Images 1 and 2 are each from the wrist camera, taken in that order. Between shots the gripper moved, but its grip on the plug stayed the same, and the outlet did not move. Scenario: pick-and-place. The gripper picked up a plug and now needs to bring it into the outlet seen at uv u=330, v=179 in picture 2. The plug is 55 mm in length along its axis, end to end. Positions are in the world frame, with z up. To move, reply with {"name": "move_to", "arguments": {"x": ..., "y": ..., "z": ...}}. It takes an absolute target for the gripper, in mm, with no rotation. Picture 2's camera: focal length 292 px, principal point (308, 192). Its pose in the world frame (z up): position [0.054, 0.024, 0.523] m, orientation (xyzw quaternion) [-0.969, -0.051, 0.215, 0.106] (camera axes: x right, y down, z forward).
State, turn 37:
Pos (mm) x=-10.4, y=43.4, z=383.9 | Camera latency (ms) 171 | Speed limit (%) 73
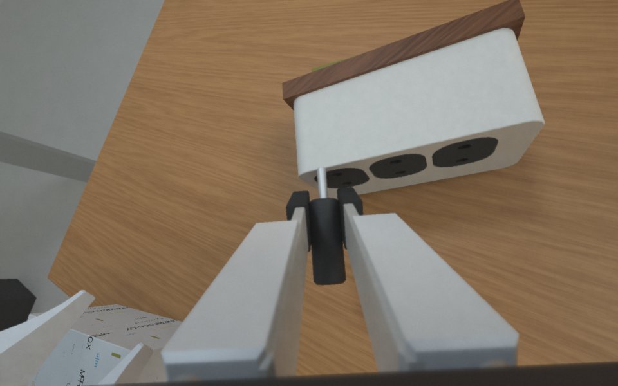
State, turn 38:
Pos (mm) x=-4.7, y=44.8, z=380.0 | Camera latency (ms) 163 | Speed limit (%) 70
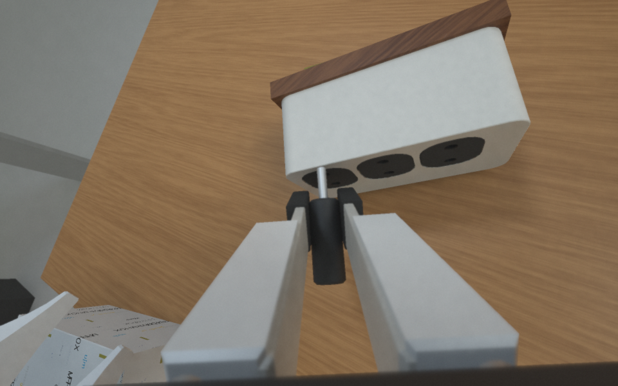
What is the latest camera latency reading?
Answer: 163 ms

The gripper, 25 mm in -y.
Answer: {"name": "move_to", "arguments": {"x": -4.7, "y": 19.8, "z": 380.0}}
